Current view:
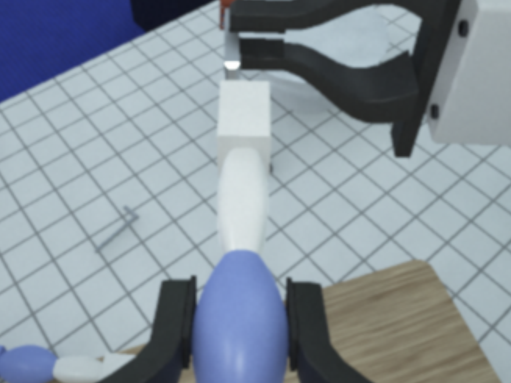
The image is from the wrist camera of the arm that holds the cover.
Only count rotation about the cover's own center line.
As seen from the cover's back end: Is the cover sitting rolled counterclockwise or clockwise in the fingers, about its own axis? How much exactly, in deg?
0 degrees
